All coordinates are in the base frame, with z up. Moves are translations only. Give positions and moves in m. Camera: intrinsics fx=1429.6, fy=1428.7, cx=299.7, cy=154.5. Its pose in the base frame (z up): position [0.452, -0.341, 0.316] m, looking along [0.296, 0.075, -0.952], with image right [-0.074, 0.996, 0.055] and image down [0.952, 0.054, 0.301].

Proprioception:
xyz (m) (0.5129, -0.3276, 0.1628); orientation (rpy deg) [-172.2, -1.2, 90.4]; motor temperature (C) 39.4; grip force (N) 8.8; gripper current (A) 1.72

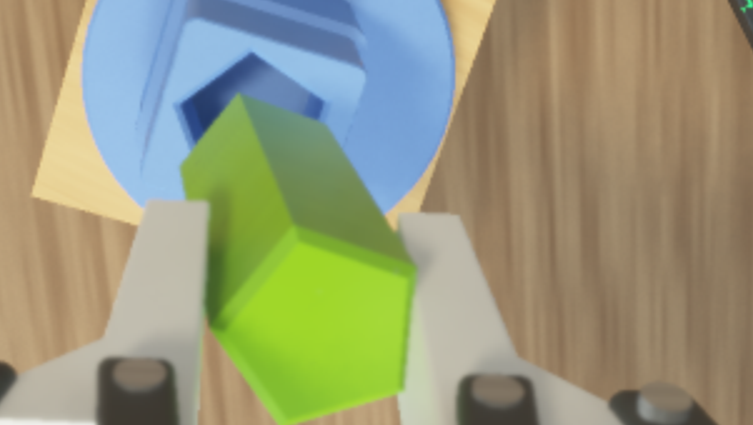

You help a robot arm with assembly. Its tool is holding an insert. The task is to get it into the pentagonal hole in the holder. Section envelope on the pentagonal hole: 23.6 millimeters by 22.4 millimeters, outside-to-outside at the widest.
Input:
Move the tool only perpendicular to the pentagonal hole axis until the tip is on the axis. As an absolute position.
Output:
(0.5148, -0.3276, 0.1628)

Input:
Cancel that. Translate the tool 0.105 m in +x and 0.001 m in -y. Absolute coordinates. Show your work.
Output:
Now at (0.5129, -0.3276, 0.1628)
Move by (0.1050, -0.0010, 0.0000)
x: 0.5129 + 0.1050 = 0.6179
y: -0.3276 - 0.0010 = -0.3286
z: 0.1628 + 0.0000 = 0.1628
=> (0.6179, -0.3286, 0.1628)
